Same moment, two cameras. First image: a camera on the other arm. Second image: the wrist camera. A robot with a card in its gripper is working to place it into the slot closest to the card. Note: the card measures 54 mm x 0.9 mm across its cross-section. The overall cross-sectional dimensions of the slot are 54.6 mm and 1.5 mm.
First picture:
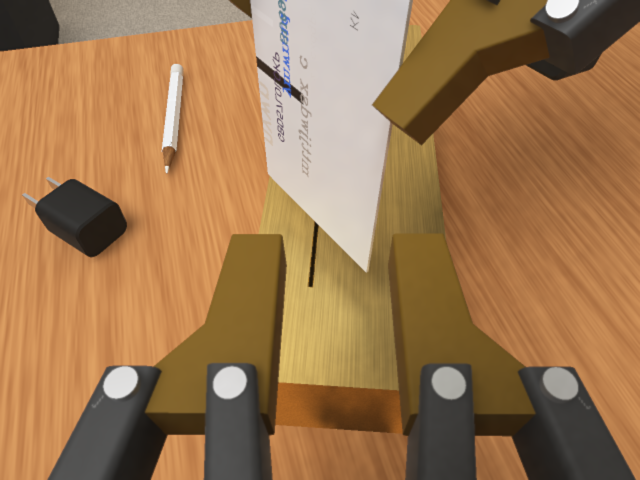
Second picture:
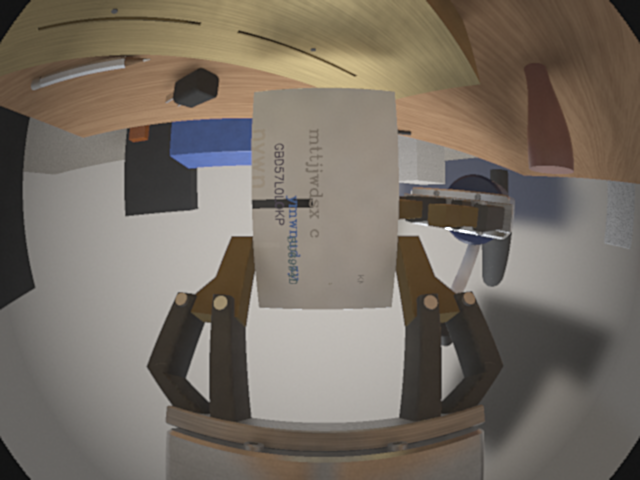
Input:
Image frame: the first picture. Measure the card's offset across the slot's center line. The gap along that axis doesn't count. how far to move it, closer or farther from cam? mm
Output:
farther, 8.7 mm
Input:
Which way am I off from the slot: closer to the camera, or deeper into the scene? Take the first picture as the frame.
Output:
Closer to the camera.
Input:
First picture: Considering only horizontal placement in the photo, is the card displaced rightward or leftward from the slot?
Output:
It's displaced leftward.
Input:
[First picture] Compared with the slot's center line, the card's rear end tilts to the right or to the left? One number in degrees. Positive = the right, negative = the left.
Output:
0
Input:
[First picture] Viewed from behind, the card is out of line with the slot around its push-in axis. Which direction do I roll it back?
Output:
Clockwise
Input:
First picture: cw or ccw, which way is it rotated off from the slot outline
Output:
ccw
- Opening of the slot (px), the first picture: (316,223)
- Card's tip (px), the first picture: (314,219)
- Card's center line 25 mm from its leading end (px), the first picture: (314,163)
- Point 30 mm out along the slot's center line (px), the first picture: (317,162)
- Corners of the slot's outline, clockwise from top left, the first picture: (319,173), (323,173), (312,284), (308,284)
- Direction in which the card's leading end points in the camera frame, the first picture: [-0.02, 0.61, 0.79]
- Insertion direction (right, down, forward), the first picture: [-0.02, 0.61, 0.79]
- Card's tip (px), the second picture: (324,87)
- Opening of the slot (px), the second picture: (306,53)
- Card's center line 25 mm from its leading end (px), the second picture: (325,149)
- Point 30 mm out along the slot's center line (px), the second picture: (306,124)
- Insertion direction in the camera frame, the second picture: [-0.01, -0.98, -0.18]
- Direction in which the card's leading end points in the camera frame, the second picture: [-0.01, -0.98, -0.18]
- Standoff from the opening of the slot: 0.0127 m
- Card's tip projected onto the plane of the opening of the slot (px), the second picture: (324,61)
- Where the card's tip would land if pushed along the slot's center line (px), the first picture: (314,242)
